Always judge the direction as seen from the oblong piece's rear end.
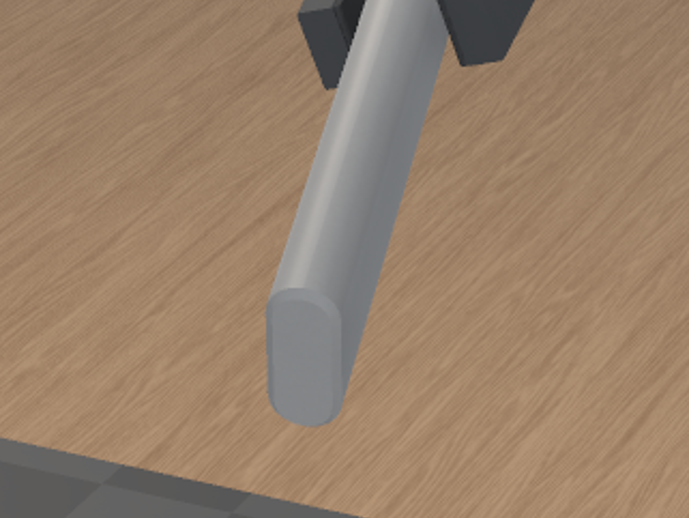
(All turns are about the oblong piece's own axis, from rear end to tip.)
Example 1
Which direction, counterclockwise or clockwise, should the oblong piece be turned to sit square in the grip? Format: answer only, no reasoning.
Clockwise

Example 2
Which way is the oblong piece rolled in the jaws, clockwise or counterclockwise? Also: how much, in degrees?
20.6° counterclockwise
